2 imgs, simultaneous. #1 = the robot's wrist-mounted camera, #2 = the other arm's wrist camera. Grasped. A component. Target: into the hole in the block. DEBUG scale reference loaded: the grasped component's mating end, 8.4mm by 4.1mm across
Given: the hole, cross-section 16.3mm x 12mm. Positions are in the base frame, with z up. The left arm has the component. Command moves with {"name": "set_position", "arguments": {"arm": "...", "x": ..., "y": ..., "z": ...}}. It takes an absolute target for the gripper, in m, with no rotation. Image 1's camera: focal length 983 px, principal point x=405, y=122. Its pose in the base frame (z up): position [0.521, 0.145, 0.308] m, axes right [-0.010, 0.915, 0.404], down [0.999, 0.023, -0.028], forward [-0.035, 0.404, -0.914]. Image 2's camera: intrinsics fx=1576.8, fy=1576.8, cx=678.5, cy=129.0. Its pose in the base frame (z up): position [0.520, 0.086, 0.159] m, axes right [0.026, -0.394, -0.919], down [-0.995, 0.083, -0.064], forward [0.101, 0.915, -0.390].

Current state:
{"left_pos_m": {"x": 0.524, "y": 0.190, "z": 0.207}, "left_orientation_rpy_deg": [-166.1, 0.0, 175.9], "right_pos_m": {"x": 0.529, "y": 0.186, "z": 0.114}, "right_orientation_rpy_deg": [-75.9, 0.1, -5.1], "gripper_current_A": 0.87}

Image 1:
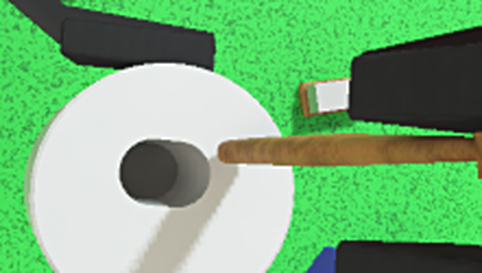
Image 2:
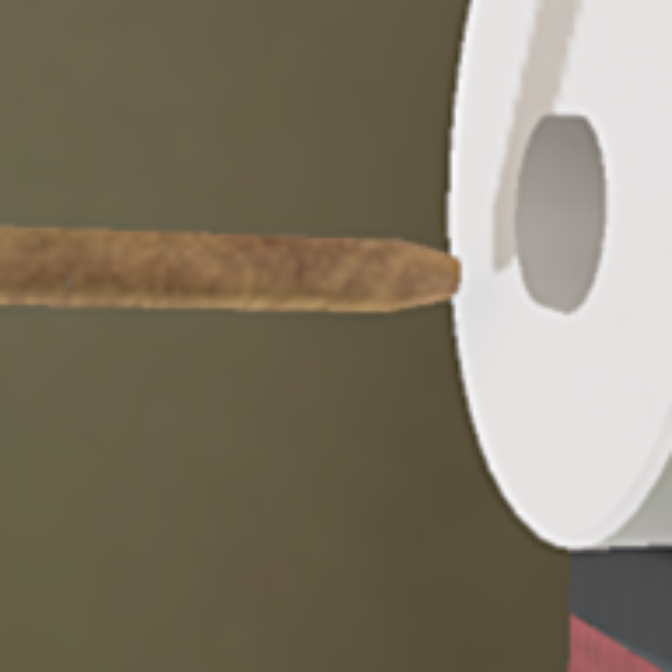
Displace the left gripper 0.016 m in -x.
{"name": "set_position", "arguments": {"arm": "left", "x": 0.508, "y": 0.190, "z": 0.207}}
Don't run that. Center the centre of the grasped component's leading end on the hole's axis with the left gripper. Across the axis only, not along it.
{"name": "set_position", "arguments": {"arm": "left", "x": 0.528, "y": 0.178, "z": 0.207}}
